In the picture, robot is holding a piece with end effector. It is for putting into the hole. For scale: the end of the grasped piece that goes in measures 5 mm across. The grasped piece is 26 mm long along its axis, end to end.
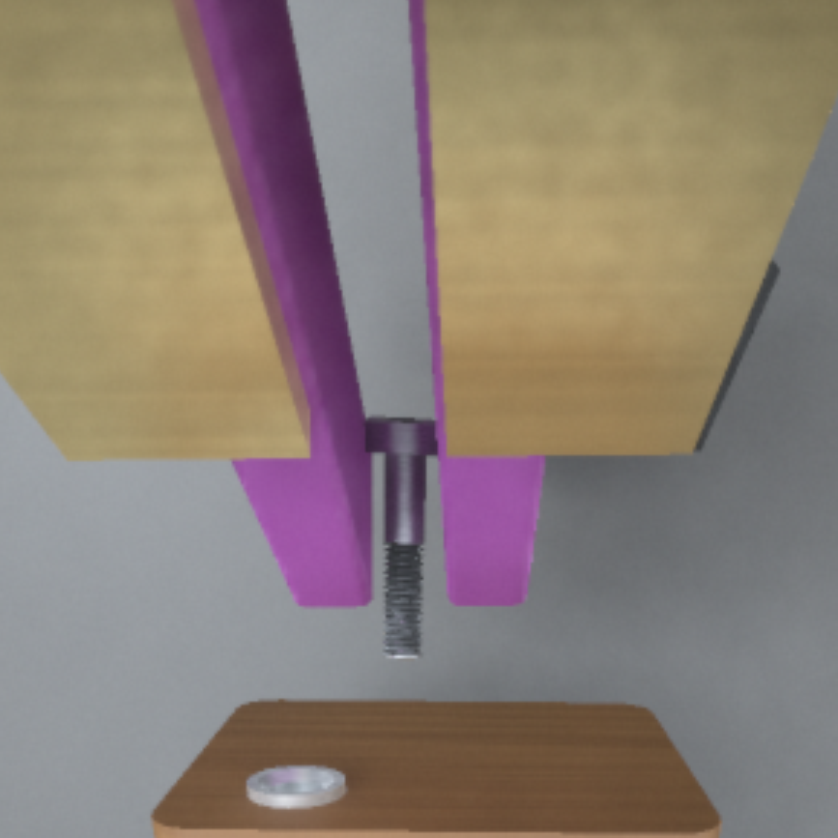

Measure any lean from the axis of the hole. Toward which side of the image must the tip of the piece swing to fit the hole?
Right

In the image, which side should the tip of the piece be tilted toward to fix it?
Right

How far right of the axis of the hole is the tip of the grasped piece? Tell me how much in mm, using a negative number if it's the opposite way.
13

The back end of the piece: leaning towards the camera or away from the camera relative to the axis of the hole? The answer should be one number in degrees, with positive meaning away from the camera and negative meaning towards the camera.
2

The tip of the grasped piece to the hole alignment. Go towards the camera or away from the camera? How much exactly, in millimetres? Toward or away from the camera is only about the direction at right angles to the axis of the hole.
Towards, 17 mm

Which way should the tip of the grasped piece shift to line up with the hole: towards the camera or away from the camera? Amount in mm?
Towards, 17 mm
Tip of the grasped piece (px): [402, 656]
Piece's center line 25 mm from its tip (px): [405, 426]
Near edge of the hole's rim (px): [295, 789]
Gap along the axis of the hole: 10 mm
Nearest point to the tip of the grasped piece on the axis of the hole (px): [288, 689]
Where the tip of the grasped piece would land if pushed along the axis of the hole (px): [404, 737]
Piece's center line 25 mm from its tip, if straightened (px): [397, 425]
